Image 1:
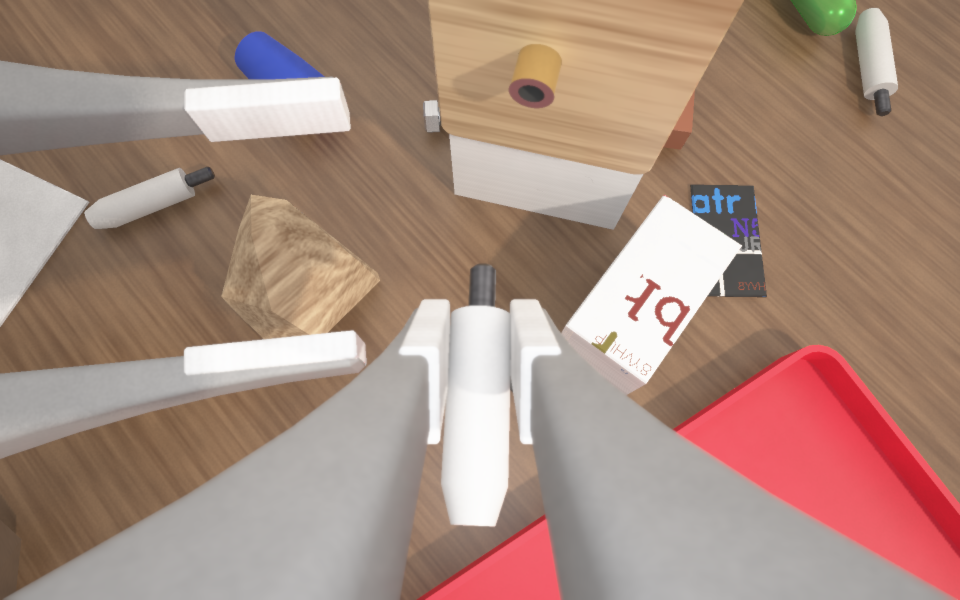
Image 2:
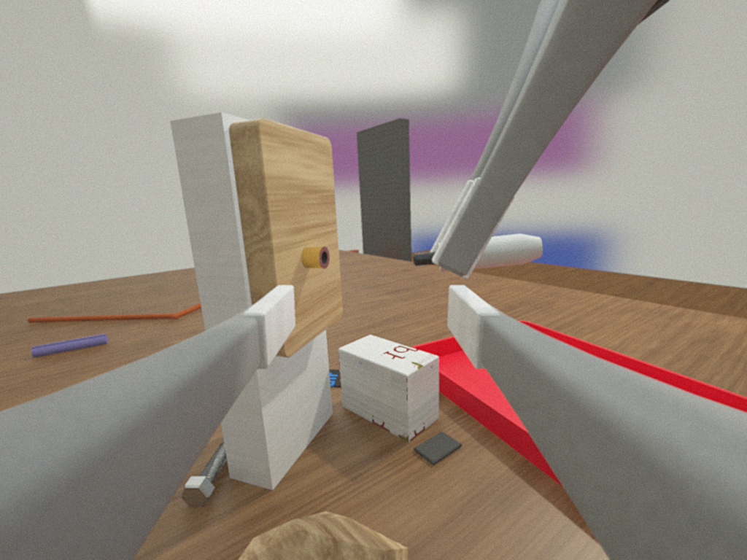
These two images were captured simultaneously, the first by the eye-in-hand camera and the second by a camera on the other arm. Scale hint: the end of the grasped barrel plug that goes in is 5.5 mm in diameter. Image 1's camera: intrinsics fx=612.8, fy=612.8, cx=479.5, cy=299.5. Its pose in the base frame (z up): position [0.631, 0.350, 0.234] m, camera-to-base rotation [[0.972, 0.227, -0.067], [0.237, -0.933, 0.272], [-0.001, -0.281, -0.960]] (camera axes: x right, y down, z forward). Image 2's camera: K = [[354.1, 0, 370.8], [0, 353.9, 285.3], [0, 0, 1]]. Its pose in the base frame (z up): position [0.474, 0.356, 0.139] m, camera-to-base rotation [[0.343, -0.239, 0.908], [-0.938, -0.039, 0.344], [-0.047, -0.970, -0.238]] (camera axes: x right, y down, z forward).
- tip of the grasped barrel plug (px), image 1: (483, 267)
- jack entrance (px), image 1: (531, 93)
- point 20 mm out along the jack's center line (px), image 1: (511, 170)
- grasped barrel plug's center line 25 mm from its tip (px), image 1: (478, 383)
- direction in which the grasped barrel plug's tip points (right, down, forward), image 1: [0.04, -0.93, 0.36]
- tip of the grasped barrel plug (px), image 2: (413, 260)
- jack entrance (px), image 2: (324, 257)
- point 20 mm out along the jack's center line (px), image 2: (363, 258)
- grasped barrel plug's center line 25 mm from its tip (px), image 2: (473, 254)
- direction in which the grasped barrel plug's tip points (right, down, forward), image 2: [-0.98, 0.09, 0.18]
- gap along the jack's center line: 43.3 mm
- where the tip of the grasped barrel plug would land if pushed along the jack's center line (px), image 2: (323, 258)
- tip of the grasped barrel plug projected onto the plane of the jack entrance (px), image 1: (527, 94)

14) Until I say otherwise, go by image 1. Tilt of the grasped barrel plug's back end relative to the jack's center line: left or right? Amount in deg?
11° right

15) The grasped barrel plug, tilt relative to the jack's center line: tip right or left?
left

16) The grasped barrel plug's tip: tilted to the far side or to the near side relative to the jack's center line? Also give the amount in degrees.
6° to the far side

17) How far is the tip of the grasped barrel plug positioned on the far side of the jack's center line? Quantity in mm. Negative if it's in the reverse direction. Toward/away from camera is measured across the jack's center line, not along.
0.5

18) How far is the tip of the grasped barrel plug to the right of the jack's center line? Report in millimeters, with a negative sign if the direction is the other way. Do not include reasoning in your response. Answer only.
-0.8

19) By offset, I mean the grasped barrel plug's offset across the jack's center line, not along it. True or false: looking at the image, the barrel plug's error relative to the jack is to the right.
False
